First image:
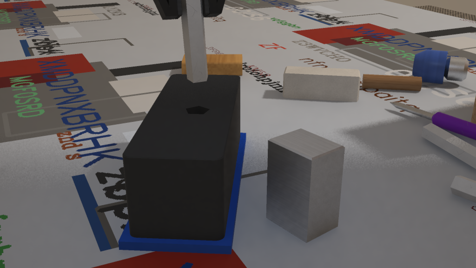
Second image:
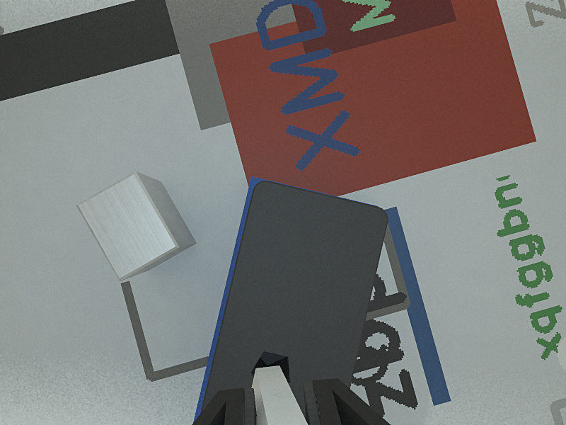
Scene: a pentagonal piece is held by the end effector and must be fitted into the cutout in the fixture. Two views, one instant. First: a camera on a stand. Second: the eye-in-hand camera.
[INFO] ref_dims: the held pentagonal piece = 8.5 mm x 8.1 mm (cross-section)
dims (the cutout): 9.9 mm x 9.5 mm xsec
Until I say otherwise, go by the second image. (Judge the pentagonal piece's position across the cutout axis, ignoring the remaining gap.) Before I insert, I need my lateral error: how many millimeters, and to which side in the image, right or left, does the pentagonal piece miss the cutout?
0.7 mm, left
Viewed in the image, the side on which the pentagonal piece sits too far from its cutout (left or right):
Left
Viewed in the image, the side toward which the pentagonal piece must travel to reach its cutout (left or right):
Right
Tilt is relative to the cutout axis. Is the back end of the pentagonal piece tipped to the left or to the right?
right
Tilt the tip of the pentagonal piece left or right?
Right
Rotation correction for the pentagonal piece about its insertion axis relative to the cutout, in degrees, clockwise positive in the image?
+19
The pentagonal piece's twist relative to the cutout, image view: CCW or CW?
CCW
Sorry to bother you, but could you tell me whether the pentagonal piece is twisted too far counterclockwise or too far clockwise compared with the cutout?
Counterclockwise
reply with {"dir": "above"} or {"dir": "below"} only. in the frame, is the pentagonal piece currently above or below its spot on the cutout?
{"dir": "above"}
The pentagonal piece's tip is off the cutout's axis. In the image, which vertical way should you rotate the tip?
Up
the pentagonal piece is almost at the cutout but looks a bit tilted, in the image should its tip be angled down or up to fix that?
its tip should be angled up.
